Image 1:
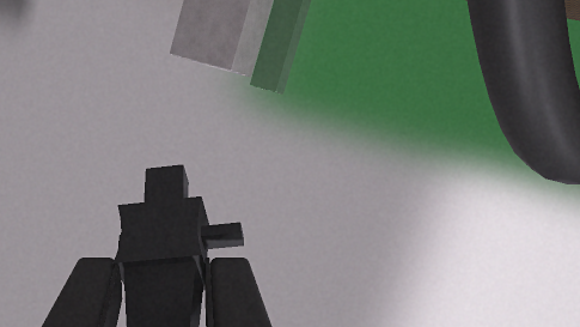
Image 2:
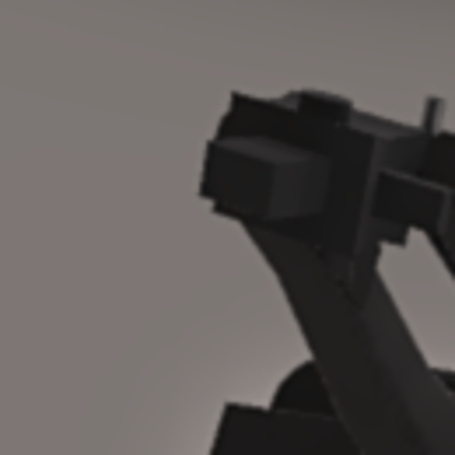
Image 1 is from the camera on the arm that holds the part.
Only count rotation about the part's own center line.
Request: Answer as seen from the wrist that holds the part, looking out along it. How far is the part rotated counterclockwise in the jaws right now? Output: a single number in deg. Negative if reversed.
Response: 9.9
